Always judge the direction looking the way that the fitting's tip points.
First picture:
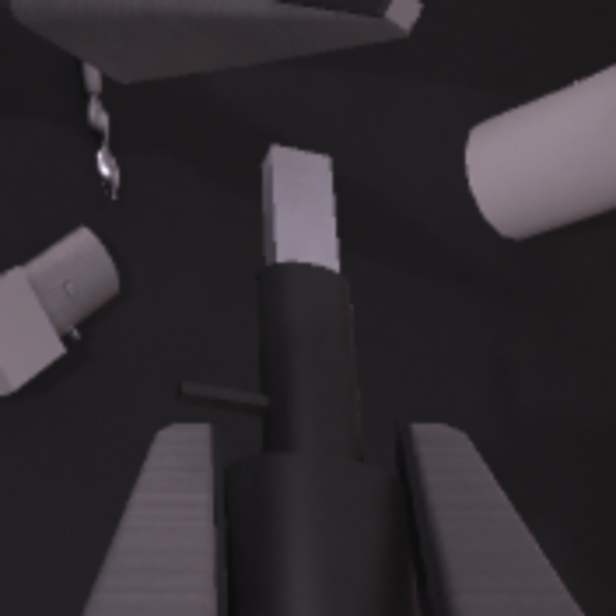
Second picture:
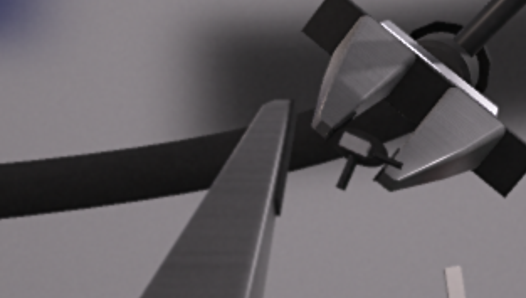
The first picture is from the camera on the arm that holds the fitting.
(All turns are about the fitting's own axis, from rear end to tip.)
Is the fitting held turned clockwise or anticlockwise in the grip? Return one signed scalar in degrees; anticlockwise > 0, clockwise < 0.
-16
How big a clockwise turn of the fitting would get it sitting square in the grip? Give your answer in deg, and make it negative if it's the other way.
-16
